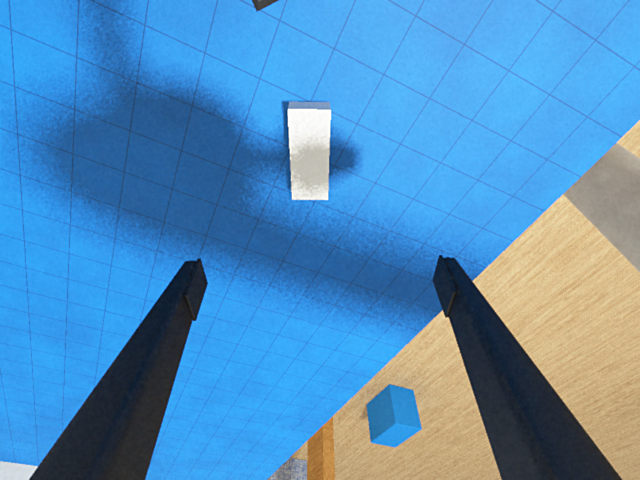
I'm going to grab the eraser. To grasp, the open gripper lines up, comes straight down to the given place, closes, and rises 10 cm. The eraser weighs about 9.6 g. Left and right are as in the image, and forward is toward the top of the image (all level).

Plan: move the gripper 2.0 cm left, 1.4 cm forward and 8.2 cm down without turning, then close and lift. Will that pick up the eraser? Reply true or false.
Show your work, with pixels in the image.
Open fingertips: (198, 143) and (364, 141)
Their height above the table: 0.6 cm
Way in: clear.
The fingers overlap it by 0.6 cm from their tips.
Width at the pads: 2.1 cm
Once gripped, the pads press on it head-on.
Weight: about 9.6 g
Center of mass: (309, 153), 0.6 cm horizontally from the middle of where it's gripped
The pads can hold that.
Answer: true

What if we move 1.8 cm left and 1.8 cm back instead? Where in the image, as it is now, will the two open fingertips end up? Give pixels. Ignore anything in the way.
(170, 301) and (383, 298)

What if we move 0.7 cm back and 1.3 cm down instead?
(215, 262) and (424, 259)

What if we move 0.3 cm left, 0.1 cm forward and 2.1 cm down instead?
(209, 235) and (416, 232)

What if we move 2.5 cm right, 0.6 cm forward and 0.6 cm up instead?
(266, 271) and (511, 267)

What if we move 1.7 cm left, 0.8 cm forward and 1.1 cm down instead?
(163, 237) and (387, 234)

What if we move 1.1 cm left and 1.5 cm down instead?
(186, 246) and (399, 243)

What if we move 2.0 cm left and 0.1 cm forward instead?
(151, 268) and (383, 265)

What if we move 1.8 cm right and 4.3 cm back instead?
(263, 337) and (455, 335)
